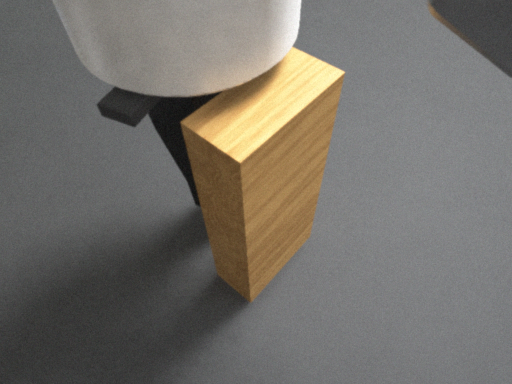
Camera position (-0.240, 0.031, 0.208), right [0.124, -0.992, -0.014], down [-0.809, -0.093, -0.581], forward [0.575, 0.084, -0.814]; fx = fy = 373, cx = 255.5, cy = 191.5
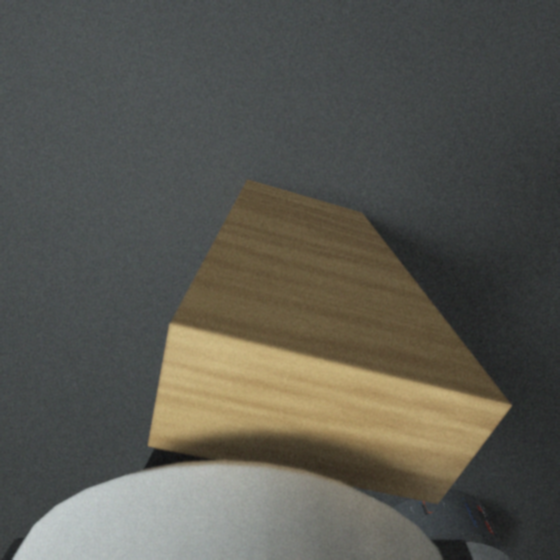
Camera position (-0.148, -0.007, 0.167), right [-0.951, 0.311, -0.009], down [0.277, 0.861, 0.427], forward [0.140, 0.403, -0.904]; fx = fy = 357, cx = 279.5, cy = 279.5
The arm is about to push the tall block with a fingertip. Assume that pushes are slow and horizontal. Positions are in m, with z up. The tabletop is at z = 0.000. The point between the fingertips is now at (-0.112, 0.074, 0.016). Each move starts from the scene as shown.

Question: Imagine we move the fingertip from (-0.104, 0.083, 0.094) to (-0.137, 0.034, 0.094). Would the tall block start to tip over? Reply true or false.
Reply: true

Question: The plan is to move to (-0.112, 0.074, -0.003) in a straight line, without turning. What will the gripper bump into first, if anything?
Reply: The tall block
